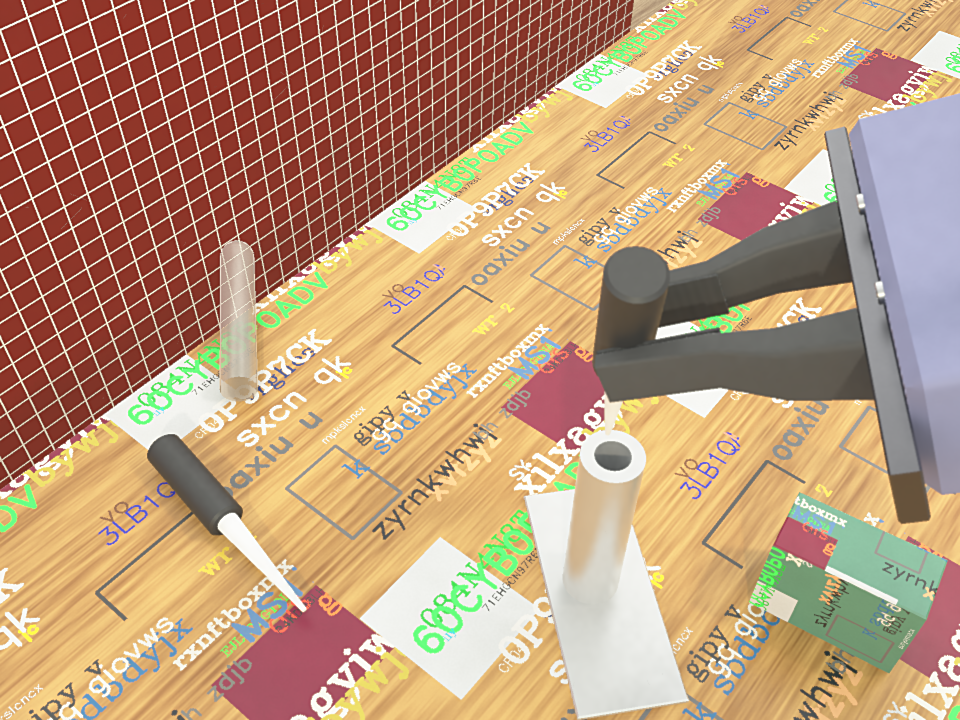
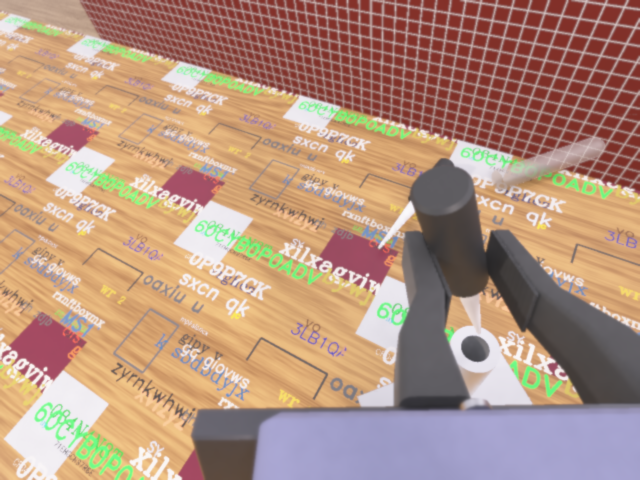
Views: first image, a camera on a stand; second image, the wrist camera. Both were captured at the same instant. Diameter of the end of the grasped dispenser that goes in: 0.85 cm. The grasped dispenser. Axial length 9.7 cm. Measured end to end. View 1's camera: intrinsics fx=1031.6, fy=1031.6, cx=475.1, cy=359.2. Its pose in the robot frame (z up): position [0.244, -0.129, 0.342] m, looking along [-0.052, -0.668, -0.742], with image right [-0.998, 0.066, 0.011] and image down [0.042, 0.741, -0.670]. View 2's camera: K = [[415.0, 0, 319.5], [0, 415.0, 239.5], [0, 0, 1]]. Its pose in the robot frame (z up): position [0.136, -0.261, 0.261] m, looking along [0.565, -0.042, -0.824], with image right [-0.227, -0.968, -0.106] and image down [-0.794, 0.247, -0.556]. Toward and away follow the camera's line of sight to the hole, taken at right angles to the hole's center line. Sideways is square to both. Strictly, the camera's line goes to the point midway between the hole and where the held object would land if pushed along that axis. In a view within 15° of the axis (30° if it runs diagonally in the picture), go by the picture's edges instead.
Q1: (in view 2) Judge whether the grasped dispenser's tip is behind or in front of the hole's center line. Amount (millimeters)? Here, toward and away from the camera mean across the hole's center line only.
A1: 2.2 mm behind
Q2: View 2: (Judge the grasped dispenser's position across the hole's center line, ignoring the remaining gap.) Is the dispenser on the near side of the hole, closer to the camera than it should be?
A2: No
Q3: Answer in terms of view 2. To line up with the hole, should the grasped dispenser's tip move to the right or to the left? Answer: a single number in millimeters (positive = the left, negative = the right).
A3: -1.9
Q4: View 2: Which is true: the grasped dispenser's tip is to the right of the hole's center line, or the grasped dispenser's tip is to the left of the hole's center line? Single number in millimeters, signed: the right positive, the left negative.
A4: -1.9
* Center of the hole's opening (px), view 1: [613, 455]
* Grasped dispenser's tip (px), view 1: [607, 432]
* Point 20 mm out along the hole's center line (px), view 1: [620, 416]
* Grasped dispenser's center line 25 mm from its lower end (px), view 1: [613, 400]
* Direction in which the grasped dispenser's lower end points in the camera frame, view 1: [0.05, 0.43, 0.90]
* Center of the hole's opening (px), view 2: [475, 348]
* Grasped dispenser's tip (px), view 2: [478, 332]
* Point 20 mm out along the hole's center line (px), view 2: [485, 331]
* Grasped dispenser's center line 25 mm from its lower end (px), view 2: [472, 308]
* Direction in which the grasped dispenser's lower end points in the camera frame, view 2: [0.39, 0.53, 0.76]
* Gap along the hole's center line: 11.3 mm
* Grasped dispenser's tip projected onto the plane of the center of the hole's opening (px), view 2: [473, 342]
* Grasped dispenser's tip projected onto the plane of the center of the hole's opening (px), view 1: [603, 454]
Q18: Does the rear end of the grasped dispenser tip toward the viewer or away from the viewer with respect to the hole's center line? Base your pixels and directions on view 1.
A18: Toward
